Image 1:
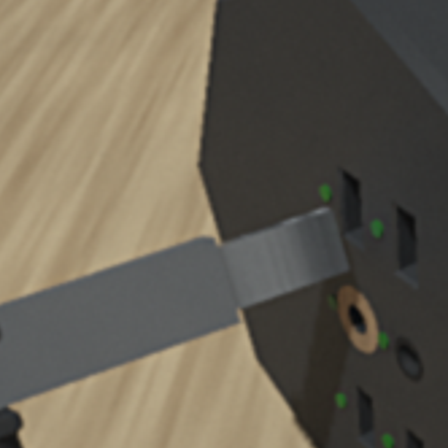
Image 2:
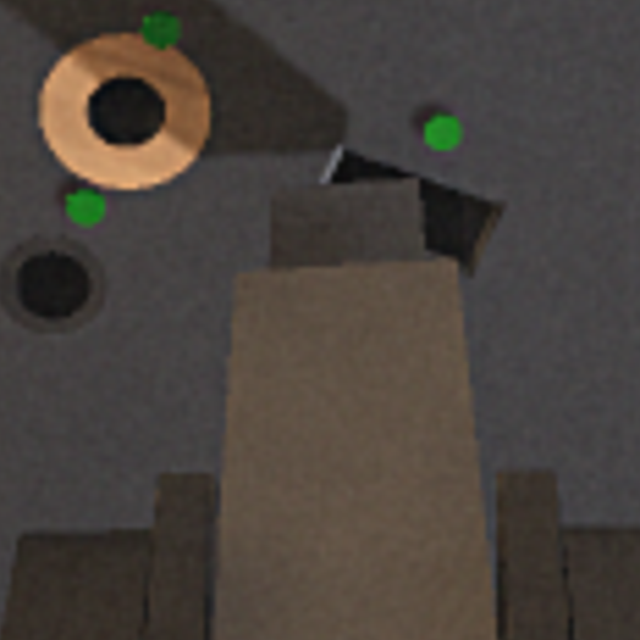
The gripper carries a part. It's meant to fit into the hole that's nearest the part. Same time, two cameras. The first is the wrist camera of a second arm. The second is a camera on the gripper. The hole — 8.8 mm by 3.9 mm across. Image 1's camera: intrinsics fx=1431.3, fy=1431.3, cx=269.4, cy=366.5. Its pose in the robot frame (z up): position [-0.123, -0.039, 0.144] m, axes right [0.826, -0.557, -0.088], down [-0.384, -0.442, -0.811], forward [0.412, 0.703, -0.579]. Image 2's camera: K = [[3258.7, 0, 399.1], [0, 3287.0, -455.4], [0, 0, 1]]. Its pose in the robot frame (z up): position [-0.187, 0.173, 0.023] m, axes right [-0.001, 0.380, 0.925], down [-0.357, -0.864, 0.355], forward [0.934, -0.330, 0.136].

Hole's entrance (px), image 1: (350, 208)
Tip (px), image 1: (337, 238)
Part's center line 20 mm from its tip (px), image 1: (184, 292)
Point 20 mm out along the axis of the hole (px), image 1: (205, 264)
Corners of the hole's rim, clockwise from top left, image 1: (339, 170), (358, 182), (361, 247), (343, 234)
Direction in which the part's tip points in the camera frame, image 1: [0.91, -0.33, 0.23]
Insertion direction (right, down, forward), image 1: [0.85, -0.36, 0.38]
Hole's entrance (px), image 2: (405, 211)
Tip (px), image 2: (347, 207)
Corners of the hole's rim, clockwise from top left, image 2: (343, 153), (495, 208), (467, 269), (315, 215)
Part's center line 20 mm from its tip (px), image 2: (350, 361)
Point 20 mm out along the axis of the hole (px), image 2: (414, 424)
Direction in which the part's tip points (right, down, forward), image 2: [-0.02, -0.16, 0.99]
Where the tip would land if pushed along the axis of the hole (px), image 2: (346, 187)
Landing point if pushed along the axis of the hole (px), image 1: (351, 233)

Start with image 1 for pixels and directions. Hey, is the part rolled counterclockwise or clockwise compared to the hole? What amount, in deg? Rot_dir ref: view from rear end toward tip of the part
25° counterclockwise

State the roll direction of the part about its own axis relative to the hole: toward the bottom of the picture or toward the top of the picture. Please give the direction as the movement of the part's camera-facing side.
Up

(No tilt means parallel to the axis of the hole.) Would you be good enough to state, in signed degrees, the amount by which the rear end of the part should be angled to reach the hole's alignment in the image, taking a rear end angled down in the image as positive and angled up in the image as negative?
+2°

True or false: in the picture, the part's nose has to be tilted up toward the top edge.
True

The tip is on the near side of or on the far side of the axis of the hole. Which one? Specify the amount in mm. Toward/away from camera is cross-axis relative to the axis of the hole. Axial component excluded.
2.1 mm to the far side

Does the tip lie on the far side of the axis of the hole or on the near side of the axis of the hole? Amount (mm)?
2.1 mm to the far side

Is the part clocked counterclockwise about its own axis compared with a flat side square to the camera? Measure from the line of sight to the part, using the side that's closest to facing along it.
No

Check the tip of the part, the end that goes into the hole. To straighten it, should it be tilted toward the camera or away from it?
Away from it

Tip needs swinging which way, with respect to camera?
Away from the camera.
